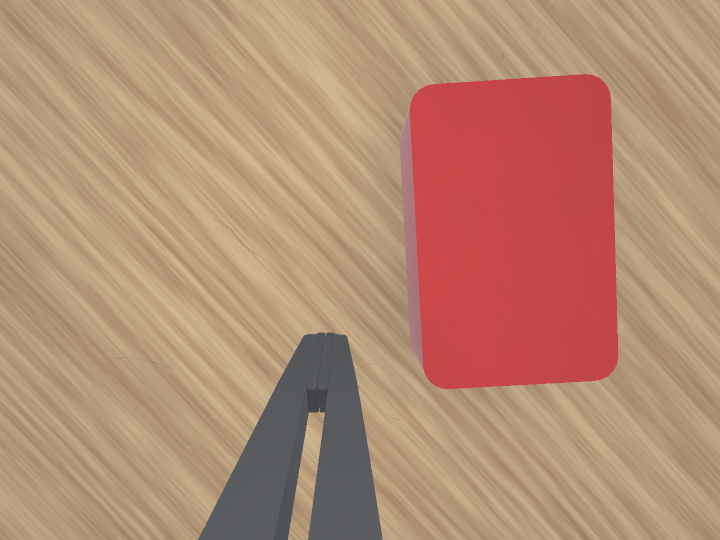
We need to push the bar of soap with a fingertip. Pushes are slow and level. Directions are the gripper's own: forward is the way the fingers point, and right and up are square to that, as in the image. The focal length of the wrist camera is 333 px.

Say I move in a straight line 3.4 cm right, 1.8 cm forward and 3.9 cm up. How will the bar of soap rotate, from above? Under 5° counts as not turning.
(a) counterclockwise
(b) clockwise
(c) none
b

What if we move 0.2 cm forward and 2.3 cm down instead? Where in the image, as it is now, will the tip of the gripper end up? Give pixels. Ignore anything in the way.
(330, 395)

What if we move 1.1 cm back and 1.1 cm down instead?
(324, 400)

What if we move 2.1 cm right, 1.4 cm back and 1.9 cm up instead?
(412, 322)

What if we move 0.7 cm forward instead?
(329, 327)
